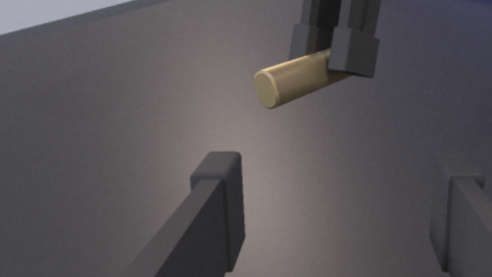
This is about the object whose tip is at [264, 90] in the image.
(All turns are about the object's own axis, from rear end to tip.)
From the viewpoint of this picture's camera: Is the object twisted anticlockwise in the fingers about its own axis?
Yes
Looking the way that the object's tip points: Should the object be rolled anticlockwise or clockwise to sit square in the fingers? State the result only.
Anticlockwise
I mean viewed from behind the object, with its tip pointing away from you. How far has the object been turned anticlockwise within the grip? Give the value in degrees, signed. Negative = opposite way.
-17
